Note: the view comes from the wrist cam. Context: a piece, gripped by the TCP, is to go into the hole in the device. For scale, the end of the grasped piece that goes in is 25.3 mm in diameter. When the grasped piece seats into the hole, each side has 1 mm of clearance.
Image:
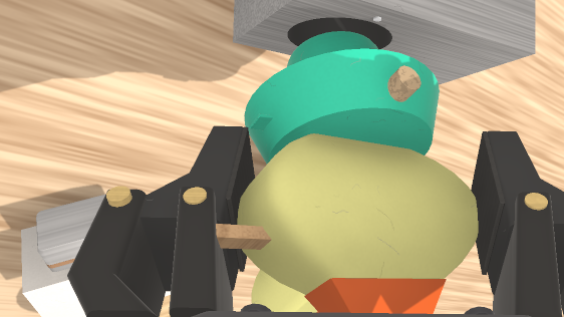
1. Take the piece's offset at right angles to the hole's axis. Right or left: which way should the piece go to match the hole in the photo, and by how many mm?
Right, 1.6 mm
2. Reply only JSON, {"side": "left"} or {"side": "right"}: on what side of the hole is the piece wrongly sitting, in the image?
{"side": "left"}
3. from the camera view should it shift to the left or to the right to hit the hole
to the right
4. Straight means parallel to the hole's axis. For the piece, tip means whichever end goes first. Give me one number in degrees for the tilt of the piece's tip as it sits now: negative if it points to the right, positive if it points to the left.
+10°
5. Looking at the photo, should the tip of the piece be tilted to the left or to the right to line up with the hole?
To the right.
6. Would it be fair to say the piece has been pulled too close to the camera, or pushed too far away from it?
pushed
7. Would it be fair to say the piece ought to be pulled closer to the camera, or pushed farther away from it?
pulled
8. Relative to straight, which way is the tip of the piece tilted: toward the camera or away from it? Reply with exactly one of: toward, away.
away
